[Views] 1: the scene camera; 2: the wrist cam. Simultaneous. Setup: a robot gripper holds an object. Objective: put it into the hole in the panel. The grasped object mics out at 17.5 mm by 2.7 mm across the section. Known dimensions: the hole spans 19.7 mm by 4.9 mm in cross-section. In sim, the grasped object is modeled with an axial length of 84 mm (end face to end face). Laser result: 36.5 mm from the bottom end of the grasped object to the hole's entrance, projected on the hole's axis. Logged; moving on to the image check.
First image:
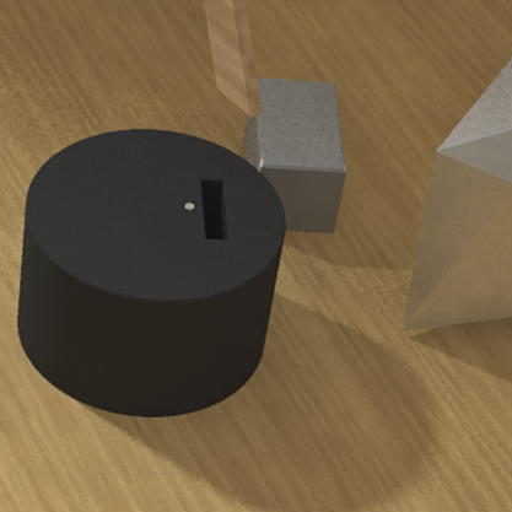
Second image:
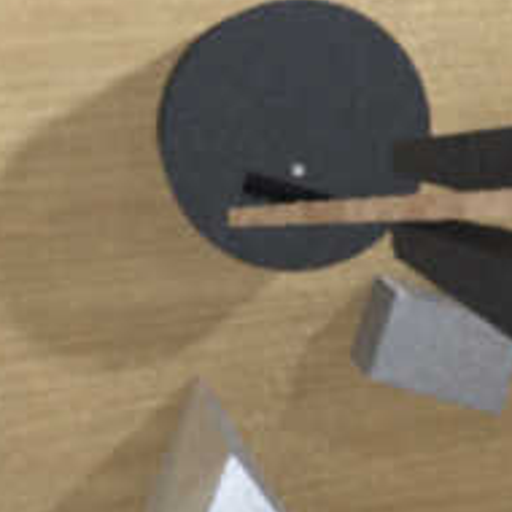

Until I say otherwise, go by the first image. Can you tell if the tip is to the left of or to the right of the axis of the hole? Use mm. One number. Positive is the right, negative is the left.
2
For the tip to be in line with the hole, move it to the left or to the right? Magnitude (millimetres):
left, 2 mm
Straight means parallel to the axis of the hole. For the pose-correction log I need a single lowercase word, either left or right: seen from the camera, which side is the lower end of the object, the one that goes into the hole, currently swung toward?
right
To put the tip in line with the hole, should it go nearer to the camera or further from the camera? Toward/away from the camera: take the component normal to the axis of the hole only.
further
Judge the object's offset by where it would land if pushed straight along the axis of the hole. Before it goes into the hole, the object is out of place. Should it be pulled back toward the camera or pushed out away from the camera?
Pushed out
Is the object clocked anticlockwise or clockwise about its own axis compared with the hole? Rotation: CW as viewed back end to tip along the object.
anticlockwise
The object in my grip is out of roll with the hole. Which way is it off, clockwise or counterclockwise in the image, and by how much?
Counterclockwise, by 19.1°.
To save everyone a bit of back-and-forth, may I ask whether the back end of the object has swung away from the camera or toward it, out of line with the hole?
Away
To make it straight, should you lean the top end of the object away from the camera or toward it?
toward
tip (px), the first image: (239, 101)
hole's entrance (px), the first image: (214, 208)
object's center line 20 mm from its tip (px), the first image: (225, 11)
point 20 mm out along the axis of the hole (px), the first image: (225, 138)
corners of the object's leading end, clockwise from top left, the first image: (217, 89), (229, 85), (262, 114), (250, 118)
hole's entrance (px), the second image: (289, 196)
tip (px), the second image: (276, 213)
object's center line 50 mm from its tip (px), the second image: (445, 204)
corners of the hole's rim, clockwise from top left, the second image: (247, 171), (336, 198), (329, 220), (240, 194)
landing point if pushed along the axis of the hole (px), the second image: (251, 187)
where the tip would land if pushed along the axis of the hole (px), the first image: (219, 233)
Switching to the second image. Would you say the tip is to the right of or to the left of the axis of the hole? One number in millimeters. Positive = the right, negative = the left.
-8
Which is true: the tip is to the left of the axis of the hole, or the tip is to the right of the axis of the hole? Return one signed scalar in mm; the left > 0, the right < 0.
8
